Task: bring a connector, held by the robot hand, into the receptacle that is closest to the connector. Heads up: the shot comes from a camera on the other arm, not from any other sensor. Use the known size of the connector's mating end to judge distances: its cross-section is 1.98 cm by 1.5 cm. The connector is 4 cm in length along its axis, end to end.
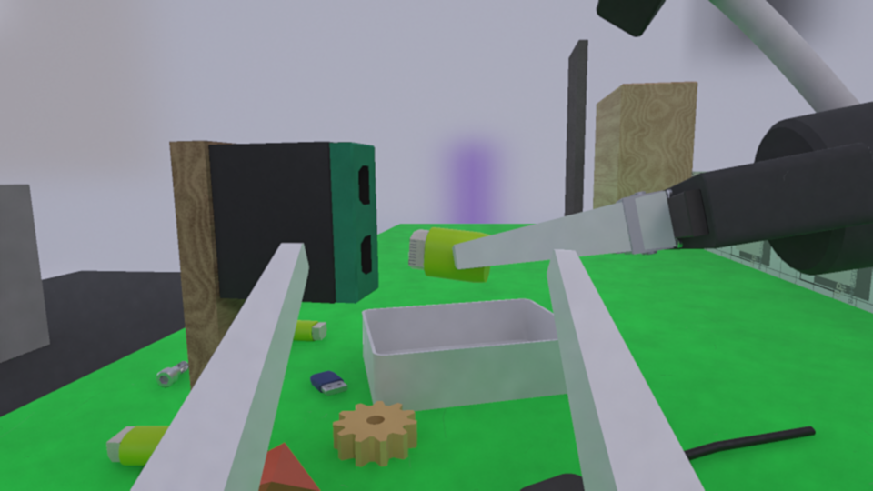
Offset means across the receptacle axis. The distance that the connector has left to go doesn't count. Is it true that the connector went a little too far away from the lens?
Yes
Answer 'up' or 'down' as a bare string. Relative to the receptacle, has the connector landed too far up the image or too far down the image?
up
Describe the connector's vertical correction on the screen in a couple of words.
Move it down
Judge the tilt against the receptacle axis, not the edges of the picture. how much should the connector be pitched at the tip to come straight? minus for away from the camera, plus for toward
+3°
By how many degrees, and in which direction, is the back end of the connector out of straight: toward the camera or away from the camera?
3°, toward the camera
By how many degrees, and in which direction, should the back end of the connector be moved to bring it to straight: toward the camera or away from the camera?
3°, away from the camera
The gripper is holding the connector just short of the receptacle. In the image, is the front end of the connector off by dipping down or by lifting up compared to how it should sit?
up
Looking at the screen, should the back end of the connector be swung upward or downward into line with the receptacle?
upward
